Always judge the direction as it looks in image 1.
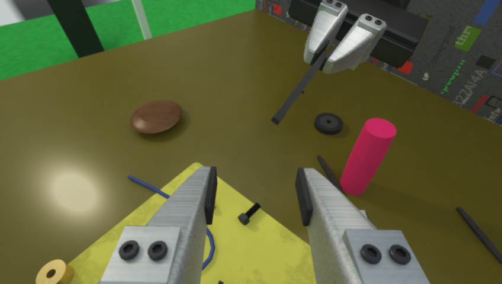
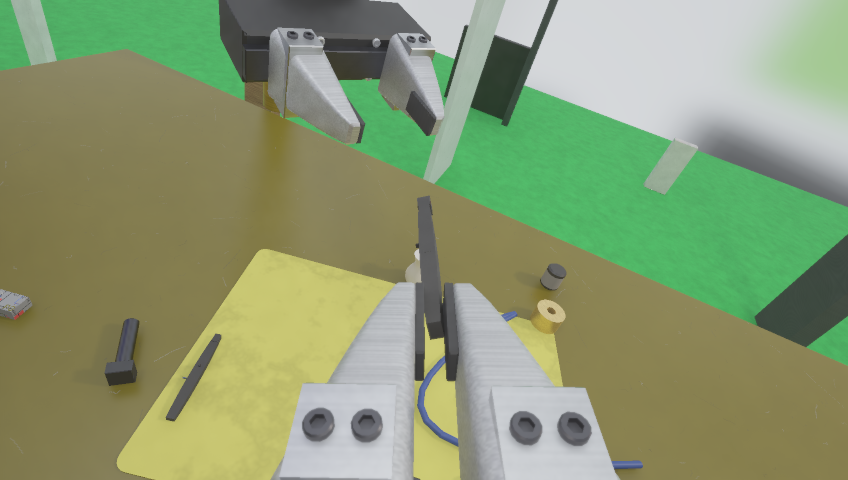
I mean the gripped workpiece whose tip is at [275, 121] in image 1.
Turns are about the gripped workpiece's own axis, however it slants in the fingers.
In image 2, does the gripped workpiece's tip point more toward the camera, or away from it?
Away

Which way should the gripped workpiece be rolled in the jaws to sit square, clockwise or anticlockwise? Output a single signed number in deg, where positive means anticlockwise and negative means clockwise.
13
